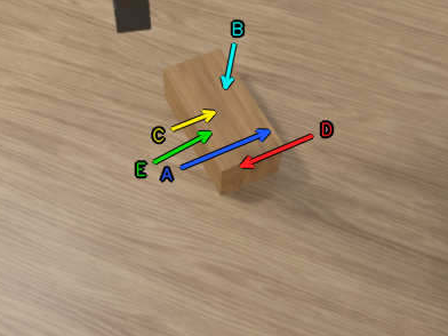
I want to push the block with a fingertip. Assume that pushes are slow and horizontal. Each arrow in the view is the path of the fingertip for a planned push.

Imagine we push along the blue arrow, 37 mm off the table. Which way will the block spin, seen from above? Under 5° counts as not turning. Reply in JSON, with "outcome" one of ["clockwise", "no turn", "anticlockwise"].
{"outcome": "anticlockwise"}
